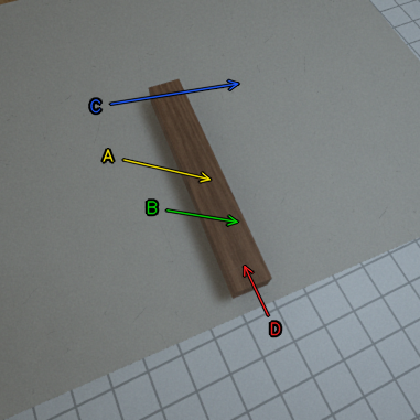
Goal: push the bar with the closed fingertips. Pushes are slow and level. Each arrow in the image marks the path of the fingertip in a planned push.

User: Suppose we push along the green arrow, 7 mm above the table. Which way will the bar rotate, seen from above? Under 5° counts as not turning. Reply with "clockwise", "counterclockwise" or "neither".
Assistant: counterclockwise
